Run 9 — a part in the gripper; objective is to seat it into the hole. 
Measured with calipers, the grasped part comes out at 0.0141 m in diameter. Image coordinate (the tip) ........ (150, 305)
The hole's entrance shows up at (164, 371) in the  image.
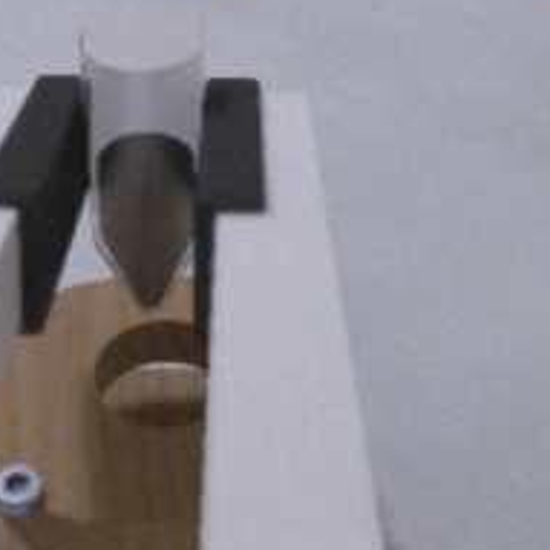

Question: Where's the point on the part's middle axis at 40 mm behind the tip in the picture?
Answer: (141, 48)

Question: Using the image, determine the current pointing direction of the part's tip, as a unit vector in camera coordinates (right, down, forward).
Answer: [0.02, 0.83, 0.55]

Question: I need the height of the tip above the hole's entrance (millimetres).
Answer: 3 mm

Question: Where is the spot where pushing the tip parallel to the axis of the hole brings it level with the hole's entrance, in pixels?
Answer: (150, 323)

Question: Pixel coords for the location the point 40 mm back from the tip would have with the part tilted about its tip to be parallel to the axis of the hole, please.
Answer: (141, 48)

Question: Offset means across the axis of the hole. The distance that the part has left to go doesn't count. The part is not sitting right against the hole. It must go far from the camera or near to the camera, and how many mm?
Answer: Near to the camera, by 8 mm.
